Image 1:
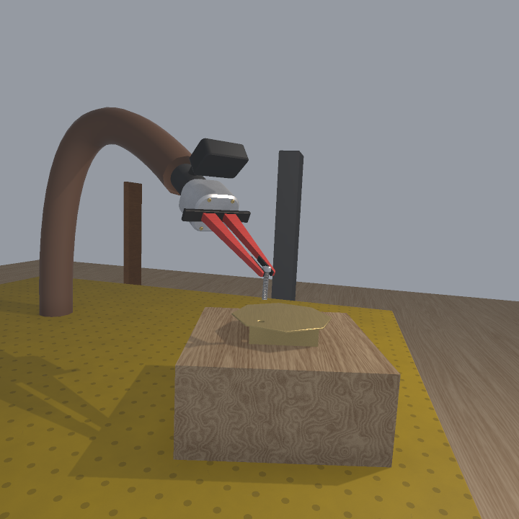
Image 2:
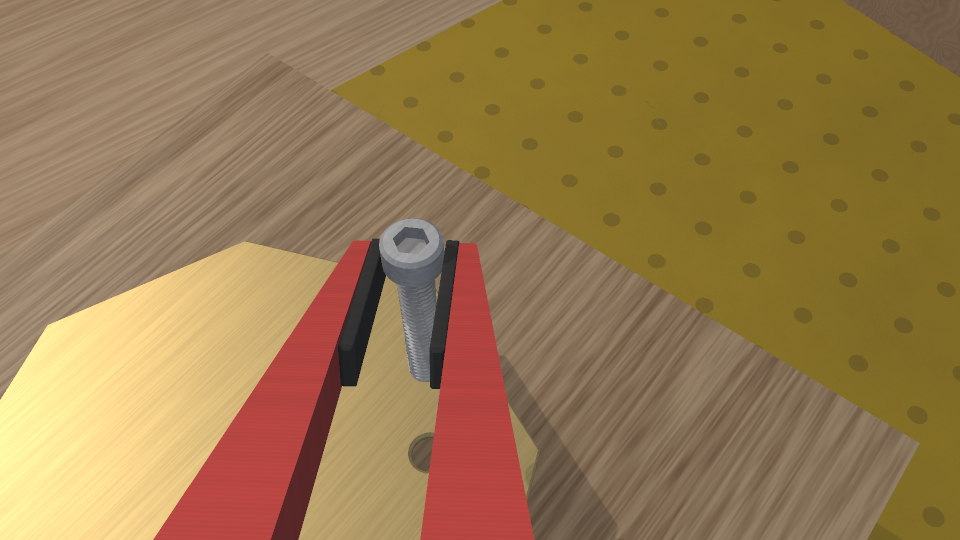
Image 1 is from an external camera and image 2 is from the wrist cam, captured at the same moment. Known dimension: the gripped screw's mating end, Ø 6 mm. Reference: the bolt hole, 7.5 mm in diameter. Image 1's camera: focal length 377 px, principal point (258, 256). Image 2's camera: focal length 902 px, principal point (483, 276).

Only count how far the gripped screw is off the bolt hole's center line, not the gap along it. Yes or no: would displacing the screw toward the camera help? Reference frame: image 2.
Yes
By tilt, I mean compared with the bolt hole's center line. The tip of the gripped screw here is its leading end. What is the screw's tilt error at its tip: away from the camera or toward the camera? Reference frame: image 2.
The tip is off by 2° toward the camera.
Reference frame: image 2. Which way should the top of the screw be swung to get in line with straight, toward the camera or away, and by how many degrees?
Toward the camera, 2°
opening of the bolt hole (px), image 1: (260, 321)
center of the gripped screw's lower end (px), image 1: (264, 299)
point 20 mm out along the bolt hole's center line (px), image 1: (261, 303)
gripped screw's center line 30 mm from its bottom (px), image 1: (266, 272)
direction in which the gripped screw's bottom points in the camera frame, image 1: [-0.07, 0.99, 0.15]
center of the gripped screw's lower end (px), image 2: (425, 368)
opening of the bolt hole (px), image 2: (430, 452)
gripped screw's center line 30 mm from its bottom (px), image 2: (414, 266)
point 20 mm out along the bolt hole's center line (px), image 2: (424, 408)
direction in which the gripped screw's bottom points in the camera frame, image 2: [0.01, 0.59, 0.81]
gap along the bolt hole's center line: 25.9 mm
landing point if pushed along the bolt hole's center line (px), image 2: (433, 429)
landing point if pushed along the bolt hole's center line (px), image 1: (263, 322)
